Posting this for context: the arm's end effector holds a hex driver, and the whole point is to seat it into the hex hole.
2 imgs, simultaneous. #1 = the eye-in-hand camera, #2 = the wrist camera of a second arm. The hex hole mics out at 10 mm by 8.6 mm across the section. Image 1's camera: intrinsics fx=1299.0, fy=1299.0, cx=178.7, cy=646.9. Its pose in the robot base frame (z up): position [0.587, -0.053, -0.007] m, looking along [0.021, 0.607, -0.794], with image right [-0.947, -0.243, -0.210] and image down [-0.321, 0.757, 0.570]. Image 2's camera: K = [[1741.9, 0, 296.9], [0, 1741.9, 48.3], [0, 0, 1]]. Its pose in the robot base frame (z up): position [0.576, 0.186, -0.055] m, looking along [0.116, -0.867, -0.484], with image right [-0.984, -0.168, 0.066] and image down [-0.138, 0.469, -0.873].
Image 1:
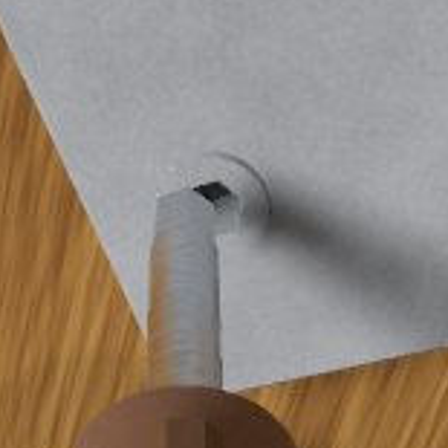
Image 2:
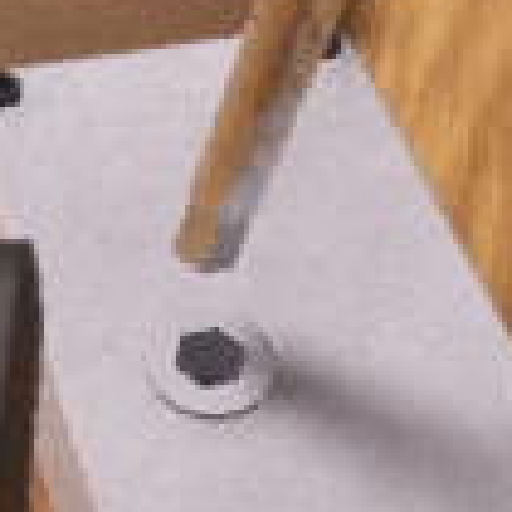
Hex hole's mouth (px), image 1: (212, 210)
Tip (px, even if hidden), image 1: (183, 214)
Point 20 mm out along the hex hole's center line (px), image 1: (197, 291)
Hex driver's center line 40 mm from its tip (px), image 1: (184, 394)
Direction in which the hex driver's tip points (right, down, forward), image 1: [0.00, -0.75, 0.66]
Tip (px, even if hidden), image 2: (203, 250)
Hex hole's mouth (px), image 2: (210, 357)
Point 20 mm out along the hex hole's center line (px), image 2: (233, 258)
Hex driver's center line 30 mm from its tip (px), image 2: (269, 80)
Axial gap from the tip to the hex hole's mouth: 12.5 mm
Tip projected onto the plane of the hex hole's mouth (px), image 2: (190, 311)
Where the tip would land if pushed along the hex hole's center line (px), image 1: (193, 165)

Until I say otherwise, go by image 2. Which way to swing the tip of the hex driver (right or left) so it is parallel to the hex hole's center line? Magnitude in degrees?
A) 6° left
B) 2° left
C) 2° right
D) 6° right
D

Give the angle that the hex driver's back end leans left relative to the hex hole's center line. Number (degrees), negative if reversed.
-6

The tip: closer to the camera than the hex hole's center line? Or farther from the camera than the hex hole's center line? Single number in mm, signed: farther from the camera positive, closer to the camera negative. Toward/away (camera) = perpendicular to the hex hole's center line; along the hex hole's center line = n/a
6.5

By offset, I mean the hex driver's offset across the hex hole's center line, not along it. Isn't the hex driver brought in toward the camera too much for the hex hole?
No

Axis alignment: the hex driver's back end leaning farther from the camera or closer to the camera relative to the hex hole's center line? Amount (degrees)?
Farther, 3°

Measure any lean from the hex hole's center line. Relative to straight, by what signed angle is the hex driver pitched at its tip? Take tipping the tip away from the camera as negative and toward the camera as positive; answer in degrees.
+3°

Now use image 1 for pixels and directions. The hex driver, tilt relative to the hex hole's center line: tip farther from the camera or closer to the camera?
Farther

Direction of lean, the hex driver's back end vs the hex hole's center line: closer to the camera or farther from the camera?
Closer
